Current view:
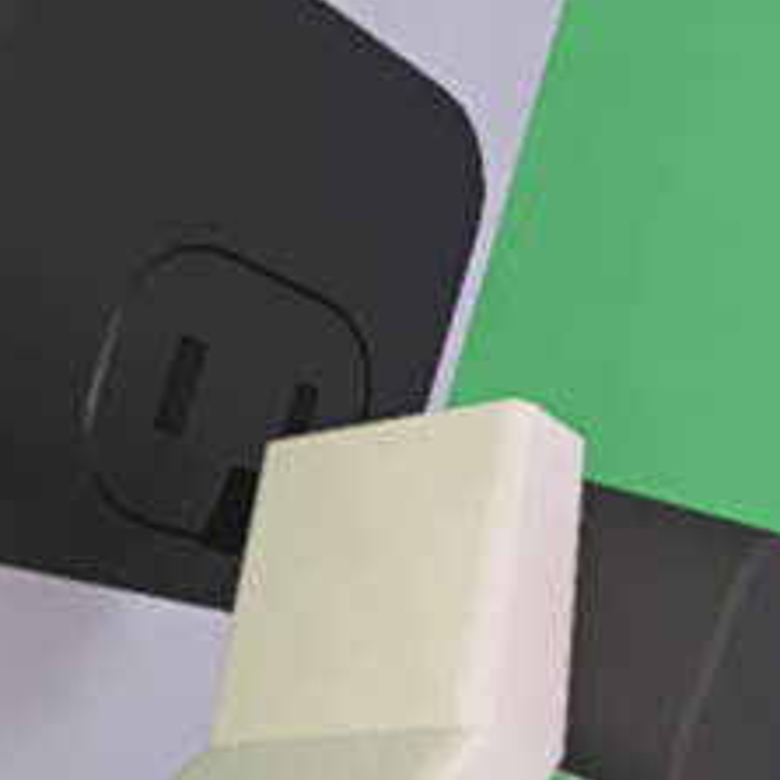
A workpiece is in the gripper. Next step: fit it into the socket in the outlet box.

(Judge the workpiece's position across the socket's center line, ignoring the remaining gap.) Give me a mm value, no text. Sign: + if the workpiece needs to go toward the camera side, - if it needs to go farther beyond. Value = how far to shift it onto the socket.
-1.3
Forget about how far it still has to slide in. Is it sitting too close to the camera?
Yes
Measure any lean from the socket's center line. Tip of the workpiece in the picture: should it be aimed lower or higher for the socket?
lower
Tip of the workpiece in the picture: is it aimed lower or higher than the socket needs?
higher
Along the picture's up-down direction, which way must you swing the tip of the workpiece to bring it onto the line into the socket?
Downward
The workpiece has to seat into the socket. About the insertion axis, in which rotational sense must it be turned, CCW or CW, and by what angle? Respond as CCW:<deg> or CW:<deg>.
CCW:7
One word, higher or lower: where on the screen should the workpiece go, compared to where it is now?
higher
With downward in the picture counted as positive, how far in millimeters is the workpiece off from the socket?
+8.9 mm
